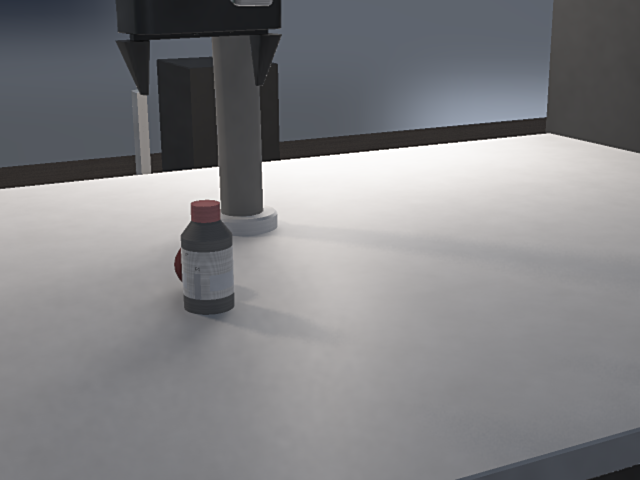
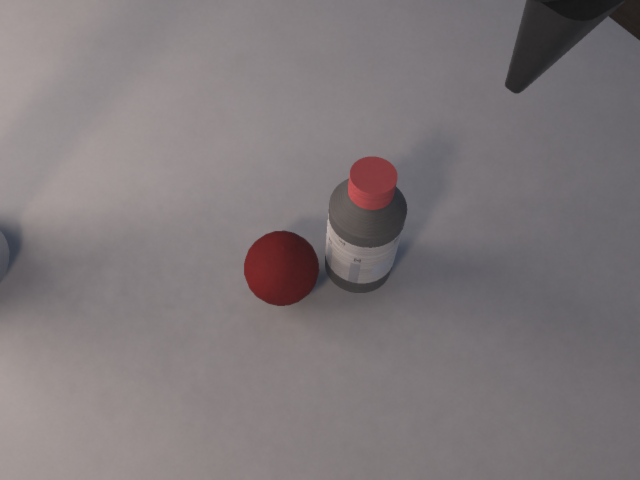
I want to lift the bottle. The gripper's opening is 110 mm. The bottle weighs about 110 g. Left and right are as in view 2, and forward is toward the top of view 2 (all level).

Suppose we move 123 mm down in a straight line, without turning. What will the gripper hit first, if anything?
Nothing
